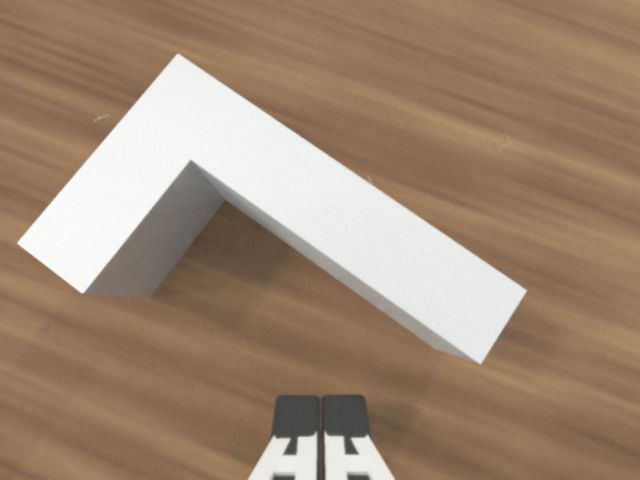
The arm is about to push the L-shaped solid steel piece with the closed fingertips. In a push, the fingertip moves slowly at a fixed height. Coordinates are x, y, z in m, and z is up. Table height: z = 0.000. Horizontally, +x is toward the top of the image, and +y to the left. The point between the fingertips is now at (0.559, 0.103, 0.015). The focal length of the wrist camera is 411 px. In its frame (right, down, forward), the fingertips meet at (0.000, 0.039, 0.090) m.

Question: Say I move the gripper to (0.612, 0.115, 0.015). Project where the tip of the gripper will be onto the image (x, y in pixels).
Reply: (269, 186)

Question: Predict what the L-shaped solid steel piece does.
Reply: It slides, and turns counterclockwise by about 25° (seen from above).

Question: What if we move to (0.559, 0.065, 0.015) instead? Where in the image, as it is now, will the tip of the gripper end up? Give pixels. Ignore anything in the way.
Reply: (494, 417)

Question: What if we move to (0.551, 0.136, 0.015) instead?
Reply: (166, 457)
